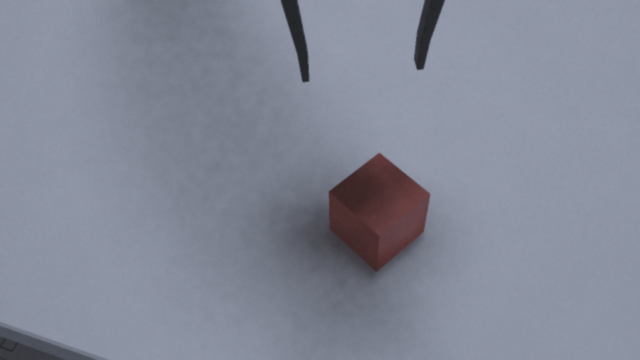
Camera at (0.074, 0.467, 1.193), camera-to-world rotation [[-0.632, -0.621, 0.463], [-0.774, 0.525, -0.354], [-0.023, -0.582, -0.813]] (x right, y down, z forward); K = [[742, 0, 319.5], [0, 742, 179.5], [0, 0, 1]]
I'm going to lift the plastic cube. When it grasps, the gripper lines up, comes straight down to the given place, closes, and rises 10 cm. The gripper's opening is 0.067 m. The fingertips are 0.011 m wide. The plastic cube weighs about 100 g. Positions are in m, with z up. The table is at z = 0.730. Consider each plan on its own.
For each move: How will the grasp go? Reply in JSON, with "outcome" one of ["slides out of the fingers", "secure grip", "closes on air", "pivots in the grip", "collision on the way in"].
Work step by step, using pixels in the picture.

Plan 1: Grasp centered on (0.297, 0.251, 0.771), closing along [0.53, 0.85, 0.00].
Open fingertips: (323, 176) and (417, 165)
Their height above the table: 0.041 m
Way in: clear.
The fingers overlap it by 0.008 m from their tips.
They meet a corner or a slope.
That's too steep for friction to hold.
Answer: {"outcome": "slides out of the fingers"}

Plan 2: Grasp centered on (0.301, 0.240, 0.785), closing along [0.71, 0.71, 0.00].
Open fingertips: (331, 143) and (427, 150)
Their height above the table: 0.055 m
Way in: clear.
Between the pads: nothing. They close 0.007 m short of it.
Answer: {"outcome": "closes on air"}

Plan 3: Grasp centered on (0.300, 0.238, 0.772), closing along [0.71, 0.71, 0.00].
Open fingertips: (335, 154) and (429, 161)
Their height above the table: 0.042 m
Way in: clear.
The fingers overlap it by 0.007 m from their tips.
They meet a corner or a slope.
That's too steep for friction to hold.
Answer: {"outcome": "slides out of the fingers"}

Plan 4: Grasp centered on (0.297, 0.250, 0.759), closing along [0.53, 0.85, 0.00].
Open fingertips: (324, 184) and (416, 174)
Their height above the table: 0.029 m
Way in: clear.
The fingers overlap it by 0.020 m from their tips.
They meet a corner or a slope.
That's too steep for friction to hold.
Answer: {"outcome": "slides out of the fingers"}

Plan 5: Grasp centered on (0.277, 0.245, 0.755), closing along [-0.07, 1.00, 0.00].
Open fingertips: (362, 224) and (426, 170)
Their height above the table: 0.025 m
Way in: a finger hits the plastic cube at (352, 204).
Answer: {"outcome": "collision on the way in"}

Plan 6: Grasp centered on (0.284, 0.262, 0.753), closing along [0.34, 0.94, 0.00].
Open fingertips: (326, 217) and (414, 191)
Their height above the table: 0.023 m
Way in: clear.
The fingers overlap it by 0.025 m from their tips.
Width at the pads: 0.055 m
Once gripped, the pads press on it about 10° from head-on.
Weight: about 100 g
Center of mass: (377, 212), 0.010 m horizontally from the middle of where it's gripped
The pads can hold that.
Answer: {"outcome": "secure grip"}

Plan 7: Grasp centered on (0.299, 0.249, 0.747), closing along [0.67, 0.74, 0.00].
Open fingertips: (324, 186) and (415, 188)
Their height above the table: 0.017 m
Way in: clear.
The fingers overlap it by 0.032 m from their tips.
They meet a corner or a slope.
That's too steep for friction to hold.
Answer: {"outcome": "slides out of the fingers"}

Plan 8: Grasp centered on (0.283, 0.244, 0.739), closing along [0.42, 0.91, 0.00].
Open fingertips: (345, 213) and (432, 193)
Their height above the table: 0.009 m
Way in: a finger hits the plastic cube at (341, 189).
Answer: {"outcome": "collision on the way in"}
